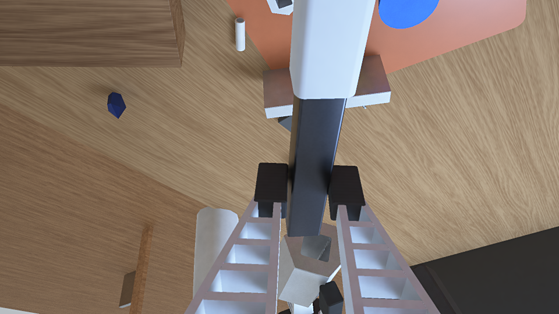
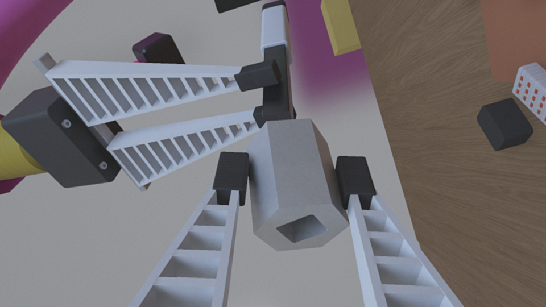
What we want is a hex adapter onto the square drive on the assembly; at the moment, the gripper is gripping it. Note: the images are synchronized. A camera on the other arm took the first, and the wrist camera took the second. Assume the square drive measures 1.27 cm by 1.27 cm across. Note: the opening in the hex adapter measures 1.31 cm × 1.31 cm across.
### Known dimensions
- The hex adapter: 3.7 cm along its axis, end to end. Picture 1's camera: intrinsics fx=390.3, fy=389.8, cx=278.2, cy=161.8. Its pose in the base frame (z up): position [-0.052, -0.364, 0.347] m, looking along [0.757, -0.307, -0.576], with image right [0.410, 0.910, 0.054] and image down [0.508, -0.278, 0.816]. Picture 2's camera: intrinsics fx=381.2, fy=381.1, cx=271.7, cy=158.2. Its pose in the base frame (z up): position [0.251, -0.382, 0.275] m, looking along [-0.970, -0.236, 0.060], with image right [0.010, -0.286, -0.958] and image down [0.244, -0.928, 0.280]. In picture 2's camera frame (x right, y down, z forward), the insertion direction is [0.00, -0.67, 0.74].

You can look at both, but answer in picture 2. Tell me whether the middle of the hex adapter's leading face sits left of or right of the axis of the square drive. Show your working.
Leading end at (286, 145), square drive at (278, 125)
Gap along the axis ≈ 26.3 mm
Pushed straight on, it lands at (284, 106)
Its miss has a component of 6.9 px right
Scale that way ≈ 2.26 px/mm
Offset = 6.9 / 2.26 = 3.1 mm
=> right

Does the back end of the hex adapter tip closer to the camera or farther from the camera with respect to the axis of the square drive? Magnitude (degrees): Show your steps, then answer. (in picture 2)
Leading end at (286, 145)
30 mm back along its center line: (299, 211)
If it were straight, that would be at (289, 204)
The difference has a component of 8.3 px farther from the camera
At about 2.0 px/mm, that's 8.3 / 2.0 = 4.2 mm
Its back end leans asin(4.2 / 30) = 8° that way, so its leading end points closer to the camera
=> farther, 8°

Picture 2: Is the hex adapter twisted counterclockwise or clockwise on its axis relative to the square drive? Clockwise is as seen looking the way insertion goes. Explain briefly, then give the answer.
Across its leading end, its midline runs from (256, 158) to (319, 130)
Matched to the square drive, that would run from (252, 153) to (321, 136)
So it's rolled about 16° counterclockwise
=> counterclockwise

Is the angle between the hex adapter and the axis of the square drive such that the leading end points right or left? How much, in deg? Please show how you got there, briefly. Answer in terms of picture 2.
Leading end at (286, 145)
30 mm back along its center line: (299, 211)
If it were straight, that would be at (289, 204)
The difference has a component of 9.1 px right
At about 3.05 px/mm, that's 9.1 / 3.05 = 3.0 mm
Its back end leans asin(3.0 / 30) = 6° that way, so its leading end points left
=> left, 6°

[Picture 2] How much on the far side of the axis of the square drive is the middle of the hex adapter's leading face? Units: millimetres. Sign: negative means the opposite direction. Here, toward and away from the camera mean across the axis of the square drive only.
-10.1

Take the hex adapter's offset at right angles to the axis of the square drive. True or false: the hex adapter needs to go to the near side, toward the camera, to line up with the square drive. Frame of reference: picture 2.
False

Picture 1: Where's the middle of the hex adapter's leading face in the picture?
(316, 245)

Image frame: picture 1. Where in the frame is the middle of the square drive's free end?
(301, 222)

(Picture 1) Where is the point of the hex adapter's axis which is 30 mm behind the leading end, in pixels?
(300, 273)

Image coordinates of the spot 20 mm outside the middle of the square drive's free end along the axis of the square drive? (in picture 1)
(298, 249)

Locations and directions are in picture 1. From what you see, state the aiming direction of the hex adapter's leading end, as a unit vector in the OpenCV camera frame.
[0.19, -0.63, -0.75]

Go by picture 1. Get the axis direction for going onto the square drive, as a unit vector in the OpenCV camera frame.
[0.03, -0.69, -0.73]

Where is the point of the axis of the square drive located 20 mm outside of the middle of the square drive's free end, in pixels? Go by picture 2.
(279, 154)

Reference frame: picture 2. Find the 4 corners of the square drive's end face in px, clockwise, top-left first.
(261, 116), (289, 111), (295, 133), (268, 138)

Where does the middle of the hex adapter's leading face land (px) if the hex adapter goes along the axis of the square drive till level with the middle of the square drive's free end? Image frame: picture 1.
(323, 211)
